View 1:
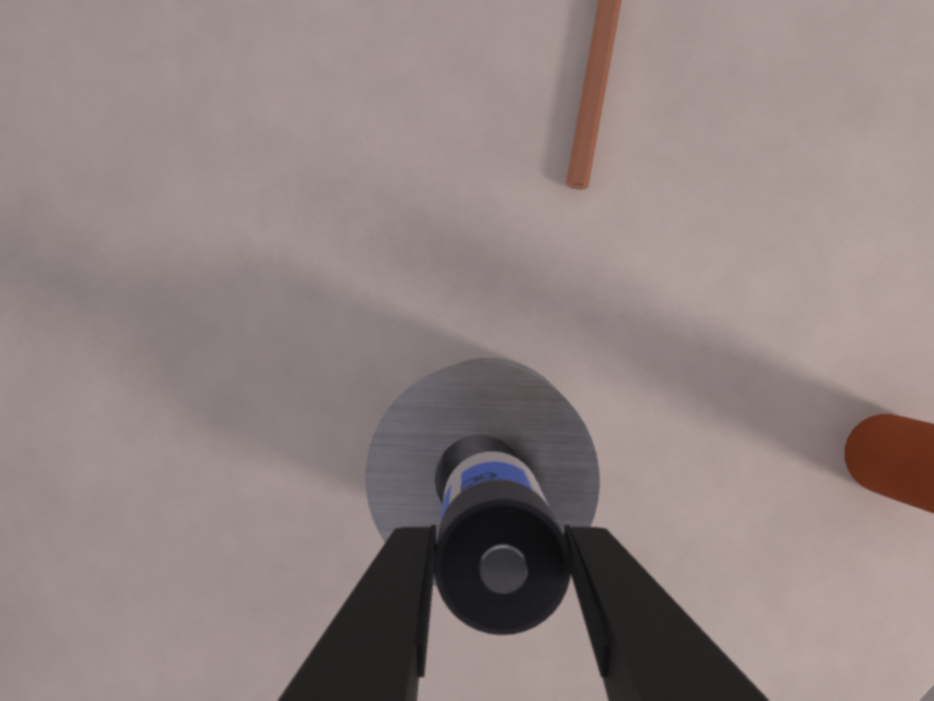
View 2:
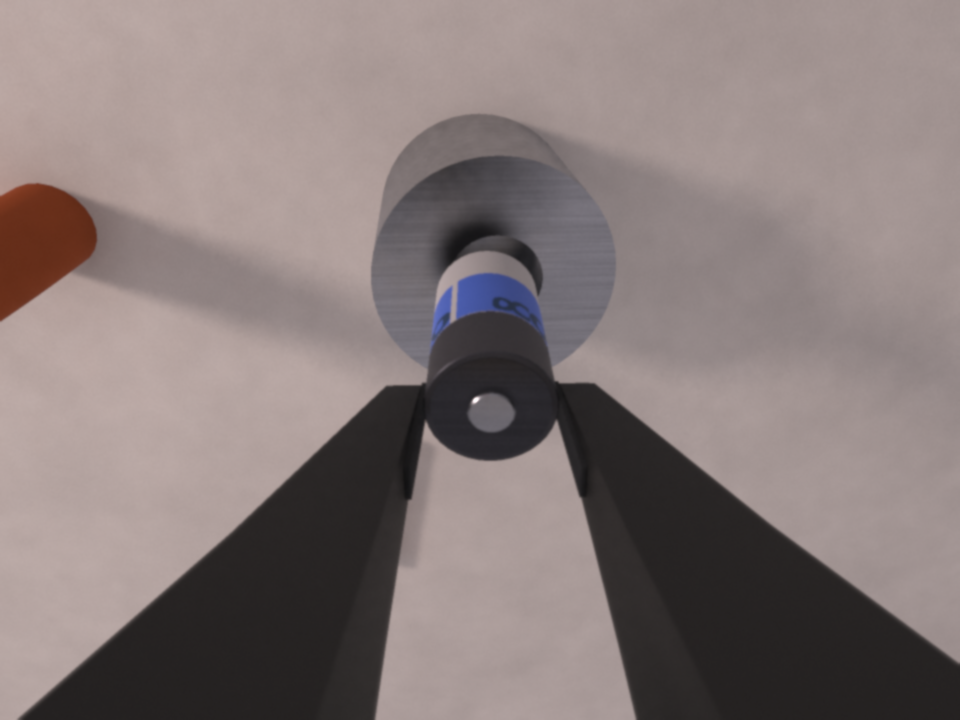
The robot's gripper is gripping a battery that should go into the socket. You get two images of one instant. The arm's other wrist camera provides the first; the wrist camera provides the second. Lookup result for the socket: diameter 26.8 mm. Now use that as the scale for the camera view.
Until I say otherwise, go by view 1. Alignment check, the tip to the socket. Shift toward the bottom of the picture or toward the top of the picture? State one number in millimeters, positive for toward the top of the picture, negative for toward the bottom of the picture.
2
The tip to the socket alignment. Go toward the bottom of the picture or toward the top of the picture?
Up
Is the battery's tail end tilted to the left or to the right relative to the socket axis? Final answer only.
Right
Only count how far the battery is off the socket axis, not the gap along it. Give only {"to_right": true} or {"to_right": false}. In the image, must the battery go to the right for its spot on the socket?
{"to_right": false}
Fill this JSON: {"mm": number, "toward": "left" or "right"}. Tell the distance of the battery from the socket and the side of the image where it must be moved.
{"mm": 4, "toward": "left"}
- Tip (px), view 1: (491, 499)
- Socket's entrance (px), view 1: (479, 480)
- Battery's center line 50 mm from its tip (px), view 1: (502, 567)
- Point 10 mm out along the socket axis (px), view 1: (477, 488)
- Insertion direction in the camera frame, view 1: [0.08, -0.01, 1.00]
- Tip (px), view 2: (486, 297)
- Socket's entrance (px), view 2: (495, 281)
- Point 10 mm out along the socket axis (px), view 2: (499, 296)
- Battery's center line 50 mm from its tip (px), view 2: (491, 410)
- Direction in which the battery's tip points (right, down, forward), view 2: [-0.01, -0.52, 0.86]
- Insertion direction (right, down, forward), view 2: [-0.09, -0.52, 0.85]
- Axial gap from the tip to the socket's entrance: 14 mm
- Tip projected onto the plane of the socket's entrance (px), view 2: (481, 275)
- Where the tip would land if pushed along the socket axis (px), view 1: (493, 486)
